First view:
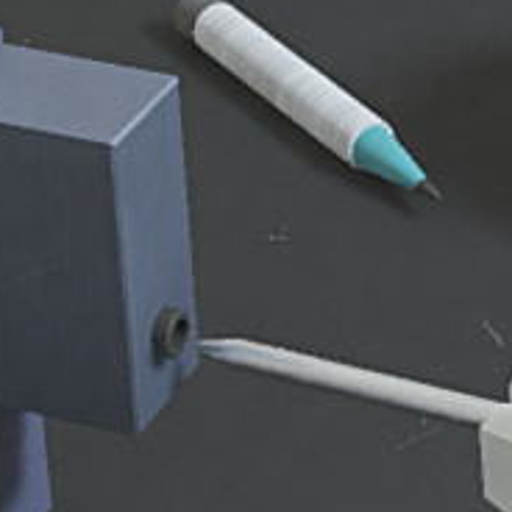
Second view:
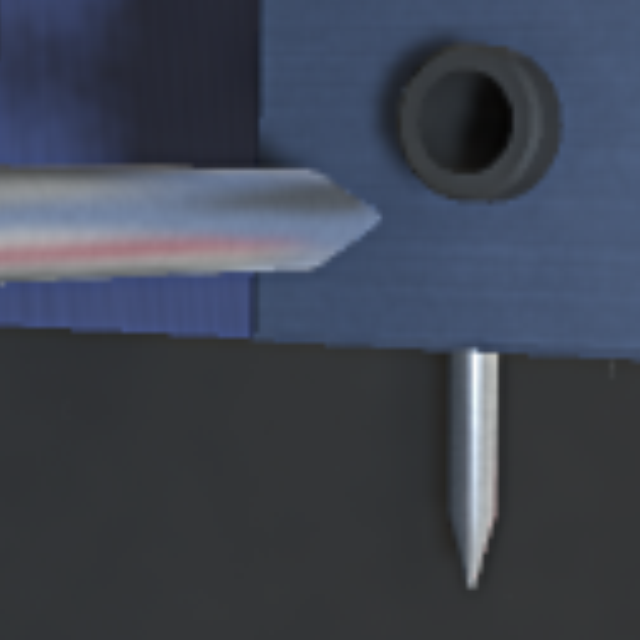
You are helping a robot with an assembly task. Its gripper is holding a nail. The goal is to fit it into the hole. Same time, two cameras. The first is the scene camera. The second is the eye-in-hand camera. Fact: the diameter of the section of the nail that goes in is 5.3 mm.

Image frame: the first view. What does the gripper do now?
Swing the nail's rear end 2° closer to the camera, pivoting on its tip. Shift the nail 1.0 mm up in the image and 7.7 mm closer to the camera. Then guide it straight in.
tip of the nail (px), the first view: [196, 343]
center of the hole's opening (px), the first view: [179, 334]
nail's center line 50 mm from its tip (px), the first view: [453, 407]
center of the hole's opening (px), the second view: [465, 121]
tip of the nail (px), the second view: [373, 217]
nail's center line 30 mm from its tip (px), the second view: [65, 222]
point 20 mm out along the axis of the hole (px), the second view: [297, 106]
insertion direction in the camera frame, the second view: [0.53, -0.01, 0.85]
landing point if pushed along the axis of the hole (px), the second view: [375, 217]
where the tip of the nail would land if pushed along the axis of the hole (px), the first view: [195, 343]

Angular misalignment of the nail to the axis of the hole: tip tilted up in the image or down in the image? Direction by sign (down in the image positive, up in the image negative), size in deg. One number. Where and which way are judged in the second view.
-1

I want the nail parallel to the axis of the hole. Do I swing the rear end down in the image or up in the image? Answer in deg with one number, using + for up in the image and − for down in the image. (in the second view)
1

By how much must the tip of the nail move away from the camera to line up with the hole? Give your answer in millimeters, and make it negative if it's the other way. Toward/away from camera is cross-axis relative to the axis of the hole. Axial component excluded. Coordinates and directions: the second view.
-5.3

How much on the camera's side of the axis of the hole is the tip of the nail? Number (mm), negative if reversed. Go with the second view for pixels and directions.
-5.3
